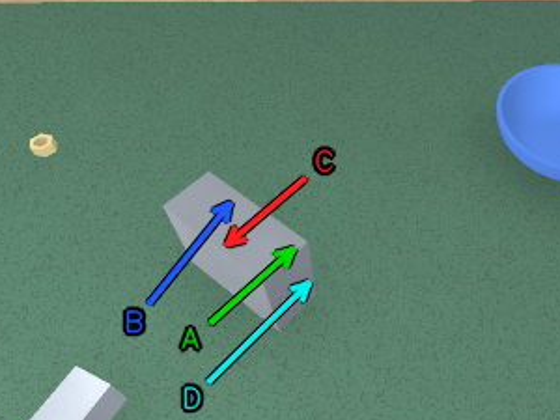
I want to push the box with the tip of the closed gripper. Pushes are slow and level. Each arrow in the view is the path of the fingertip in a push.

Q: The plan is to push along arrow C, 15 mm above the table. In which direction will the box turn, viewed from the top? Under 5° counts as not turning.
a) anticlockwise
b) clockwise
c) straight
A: a
